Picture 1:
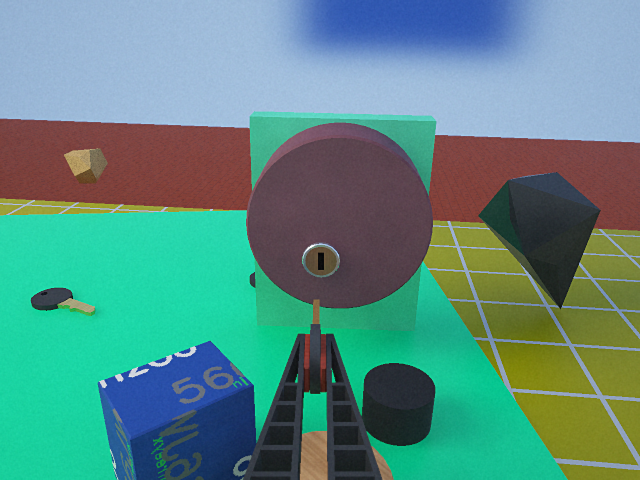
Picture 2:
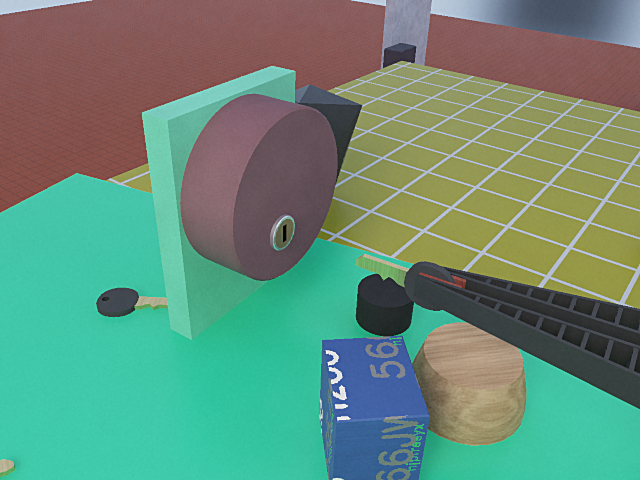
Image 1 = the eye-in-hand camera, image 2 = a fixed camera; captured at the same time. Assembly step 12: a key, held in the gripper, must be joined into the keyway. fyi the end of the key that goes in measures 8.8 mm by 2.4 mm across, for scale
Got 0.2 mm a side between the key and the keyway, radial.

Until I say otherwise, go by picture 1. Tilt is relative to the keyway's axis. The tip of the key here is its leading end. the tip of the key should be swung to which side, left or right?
right
